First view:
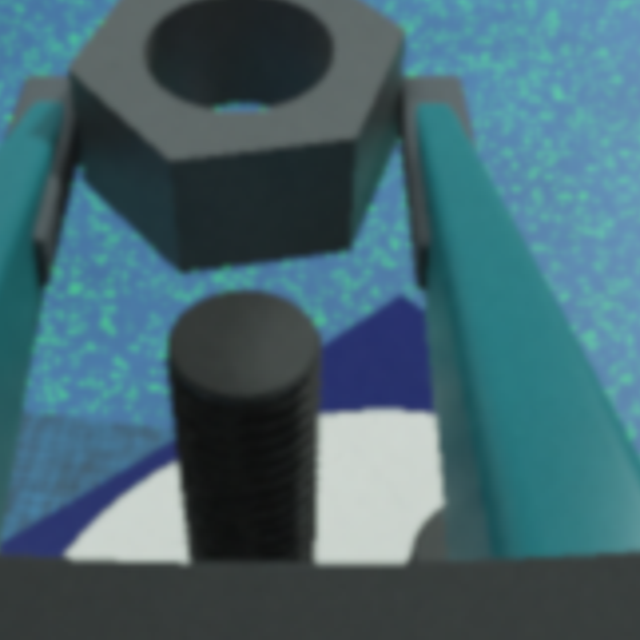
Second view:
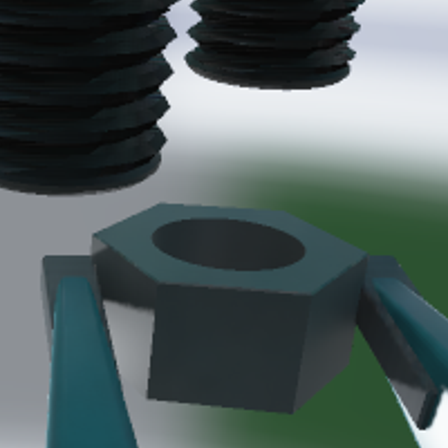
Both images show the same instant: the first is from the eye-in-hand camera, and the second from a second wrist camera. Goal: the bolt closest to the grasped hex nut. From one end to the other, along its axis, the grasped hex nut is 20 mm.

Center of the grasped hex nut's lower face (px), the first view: x=242, y=163
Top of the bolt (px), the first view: x=242, y=340
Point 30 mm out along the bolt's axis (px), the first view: x=236, y=191
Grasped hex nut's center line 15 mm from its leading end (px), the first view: x=239, y=80
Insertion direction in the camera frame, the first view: [0.00, 0.85, 0.53]
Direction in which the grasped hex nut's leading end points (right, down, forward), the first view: [-0.01, 0.81, 0.58]
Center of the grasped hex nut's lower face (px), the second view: x=227, y=242
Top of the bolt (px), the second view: x=265, y=70
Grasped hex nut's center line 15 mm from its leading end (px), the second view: x=216, y=324
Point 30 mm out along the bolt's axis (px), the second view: x=239, y=254
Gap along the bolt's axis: 30.3 mm
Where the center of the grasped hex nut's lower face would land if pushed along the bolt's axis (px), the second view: x=252, y=60
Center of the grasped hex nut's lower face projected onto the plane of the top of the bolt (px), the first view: x=247, y=314
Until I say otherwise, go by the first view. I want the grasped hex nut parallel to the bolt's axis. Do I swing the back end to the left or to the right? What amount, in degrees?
0 deg
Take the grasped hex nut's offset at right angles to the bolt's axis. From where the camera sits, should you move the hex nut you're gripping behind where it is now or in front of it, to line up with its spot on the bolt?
In front
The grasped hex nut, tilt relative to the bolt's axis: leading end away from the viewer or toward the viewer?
Away
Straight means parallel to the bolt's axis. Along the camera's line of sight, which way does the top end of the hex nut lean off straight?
Toward the camera
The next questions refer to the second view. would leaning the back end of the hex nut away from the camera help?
yes
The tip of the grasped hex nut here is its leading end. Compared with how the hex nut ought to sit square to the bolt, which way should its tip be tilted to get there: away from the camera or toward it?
Toward it
